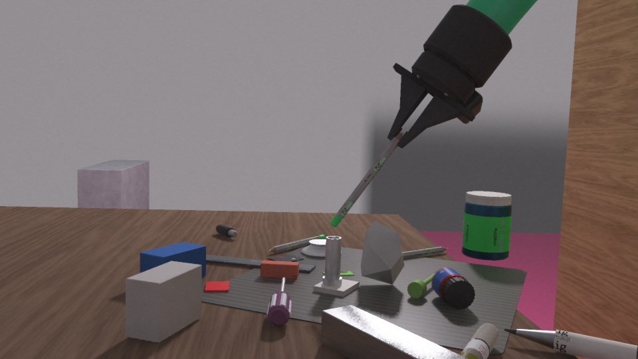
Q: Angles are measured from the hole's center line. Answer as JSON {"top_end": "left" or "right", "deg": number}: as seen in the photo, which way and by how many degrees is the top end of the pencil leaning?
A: {"top_end": "right", "deg": 34.5}
